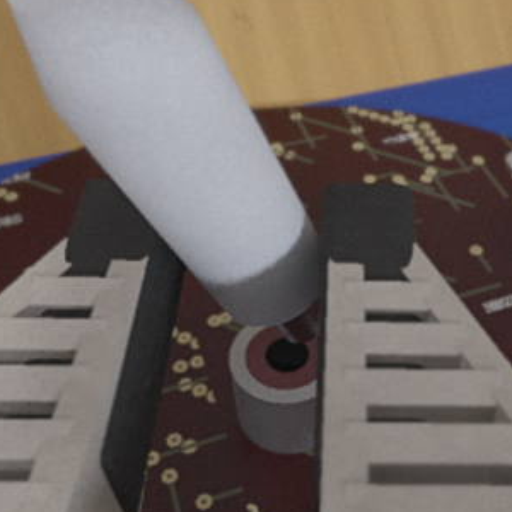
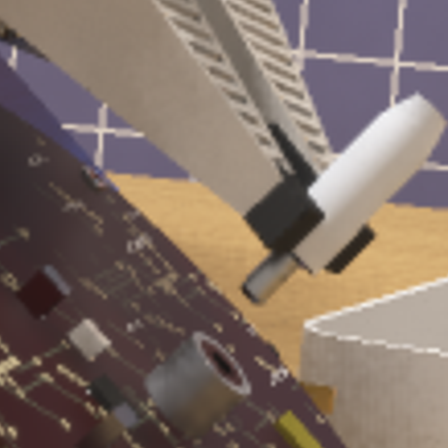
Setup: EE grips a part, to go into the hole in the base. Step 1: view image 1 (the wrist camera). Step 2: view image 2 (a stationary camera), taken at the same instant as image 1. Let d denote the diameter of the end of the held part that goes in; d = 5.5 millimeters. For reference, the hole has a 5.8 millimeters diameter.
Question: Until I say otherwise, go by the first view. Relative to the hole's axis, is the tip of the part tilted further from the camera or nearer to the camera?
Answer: Further
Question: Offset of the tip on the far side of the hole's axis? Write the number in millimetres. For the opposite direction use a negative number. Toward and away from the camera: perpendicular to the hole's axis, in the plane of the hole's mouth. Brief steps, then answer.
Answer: The first view: tip at (306, 324), hole at (287, 354)
The second view: tip at (248, 297), hole at (222, 363)
Let g be the gap along the axis, d the offset away from the first view's camera, and s the offset to the right in the first view
s ≈ 2.5 mm
In the first view it looks 3.2 mm out along the axis: 0.6 g + 0.8 d - 0.02 s = 3.2
In the second view it looks 11.2 mm out along the axis: 0.96 g - 0.09 d - 0.26 s = 11.2
Solving: g = 11.9 mm, d = -4.9 mm
Answer: -4.9
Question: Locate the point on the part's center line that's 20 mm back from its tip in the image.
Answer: (237, 224)
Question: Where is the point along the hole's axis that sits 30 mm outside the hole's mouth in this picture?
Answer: (274, 172)
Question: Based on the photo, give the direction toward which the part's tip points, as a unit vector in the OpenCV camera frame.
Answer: [0.25, 0.51, 0.82]
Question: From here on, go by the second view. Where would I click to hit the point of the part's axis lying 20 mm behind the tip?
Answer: (326, 217)
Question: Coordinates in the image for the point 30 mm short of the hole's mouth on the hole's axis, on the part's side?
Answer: (342, 252)
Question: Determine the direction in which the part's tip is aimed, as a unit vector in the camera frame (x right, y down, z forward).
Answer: [-0.68, 0.69, -0.24]
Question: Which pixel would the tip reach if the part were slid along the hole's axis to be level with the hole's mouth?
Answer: (201, 341)
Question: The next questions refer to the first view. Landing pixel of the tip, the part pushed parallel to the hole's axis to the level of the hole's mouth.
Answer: (308, 385)
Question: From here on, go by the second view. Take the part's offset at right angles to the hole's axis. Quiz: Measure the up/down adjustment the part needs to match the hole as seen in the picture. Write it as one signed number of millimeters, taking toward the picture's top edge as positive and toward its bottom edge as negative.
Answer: -5.4 mm
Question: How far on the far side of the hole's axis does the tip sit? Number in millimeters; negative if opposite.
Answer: -0.8
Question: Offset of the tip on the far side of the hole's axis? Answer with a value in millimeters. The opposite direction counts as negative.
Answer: -0.8
